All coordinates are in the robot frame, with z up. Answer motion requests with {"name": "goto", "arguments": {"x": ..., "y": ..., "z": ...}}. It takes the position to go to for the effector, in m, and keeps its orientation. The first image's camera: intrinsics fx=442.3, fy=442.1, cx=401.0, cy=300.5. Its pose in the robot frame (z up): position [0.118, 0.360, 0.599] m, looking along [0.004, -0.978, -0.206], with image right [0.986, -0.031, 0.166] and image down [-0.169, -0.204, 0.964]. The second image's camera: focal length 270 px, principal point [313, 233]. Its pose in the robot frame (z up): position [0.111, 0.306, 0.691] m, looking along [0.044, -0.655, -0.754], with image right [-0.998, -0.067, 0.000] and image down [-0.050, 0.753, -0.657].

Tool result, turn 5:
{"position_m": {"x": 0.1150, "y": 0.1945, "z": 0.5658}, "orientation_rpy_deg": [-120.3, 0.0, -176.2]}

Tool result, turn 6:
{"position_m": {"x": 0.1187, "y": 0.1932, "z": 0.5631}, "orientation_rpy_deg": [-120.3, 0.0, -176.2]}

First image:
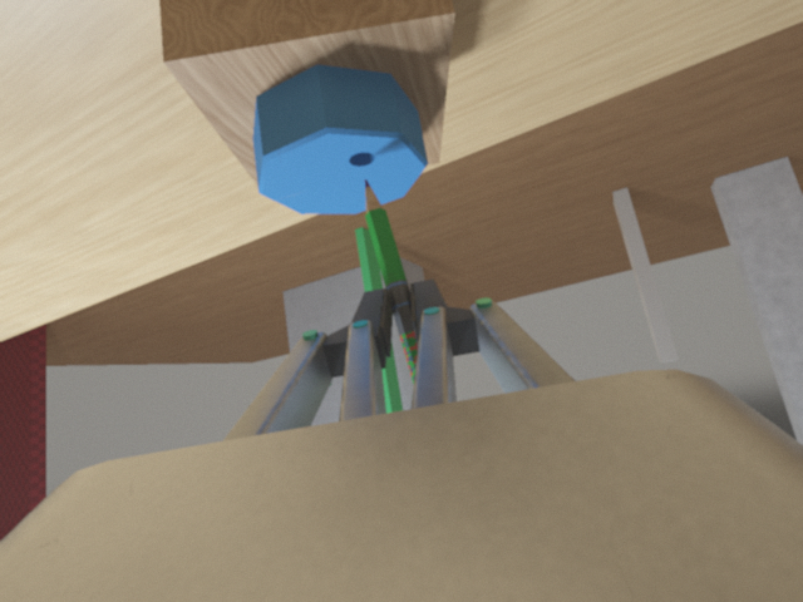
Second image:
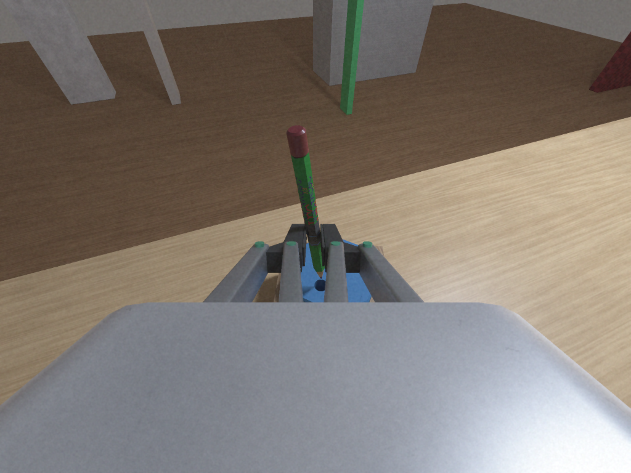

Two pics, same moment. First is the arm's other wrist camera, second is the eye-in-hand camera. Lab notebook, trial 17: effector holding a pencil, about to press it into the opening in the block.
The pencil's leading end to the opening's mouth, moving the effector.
{"name": "goto", "arguments": {"x": 0.1186, "y": 0.1942, "z": 0.5545}}
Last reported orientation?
[-120.3, 0.0, -176.2]
